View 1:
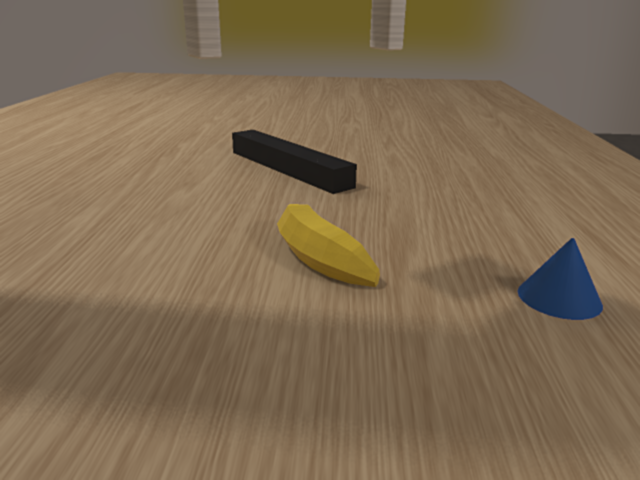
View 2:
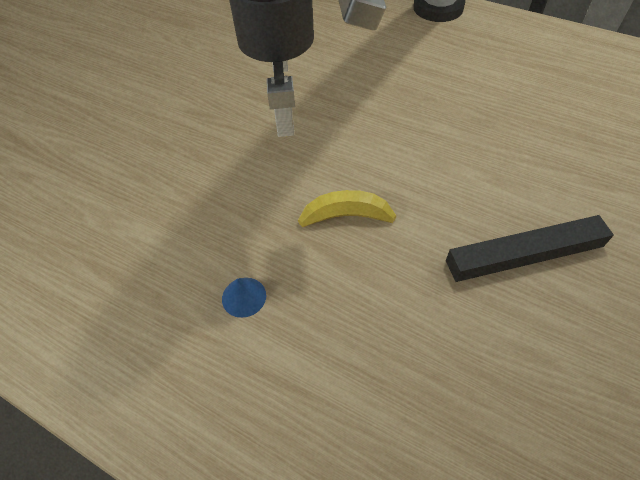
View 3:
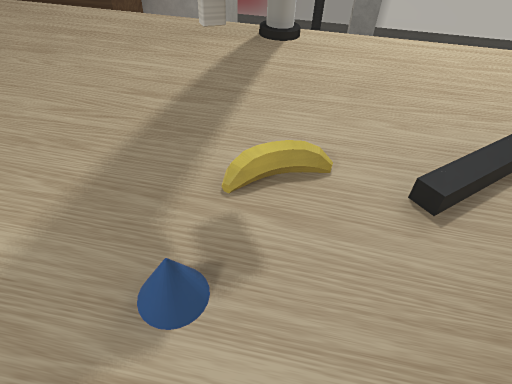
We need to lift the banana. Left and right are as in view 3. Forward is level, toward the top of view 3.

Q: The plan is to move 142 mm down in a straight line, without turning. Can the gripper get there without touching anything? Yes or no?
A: No
